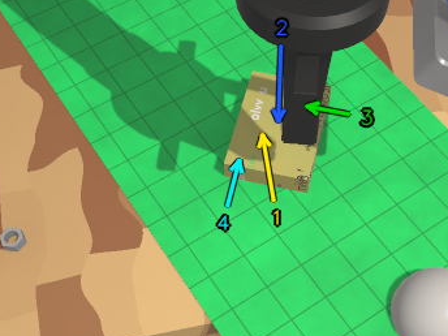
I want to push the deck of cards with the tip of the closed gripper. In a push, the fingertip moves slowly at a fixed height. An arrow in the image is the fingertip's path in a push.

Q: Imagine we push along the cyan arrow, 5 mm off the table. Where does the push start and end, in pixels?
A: From (227, 205) to (239, 160)

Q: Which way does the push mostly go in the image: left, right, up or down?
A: up

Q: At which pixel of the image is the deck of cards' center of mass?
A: (279, 130)

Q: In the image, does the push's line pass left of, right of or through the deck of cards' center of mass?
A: Left of it

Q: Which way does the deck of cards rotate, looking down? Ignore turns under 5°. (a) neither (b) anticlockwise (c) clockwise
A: c
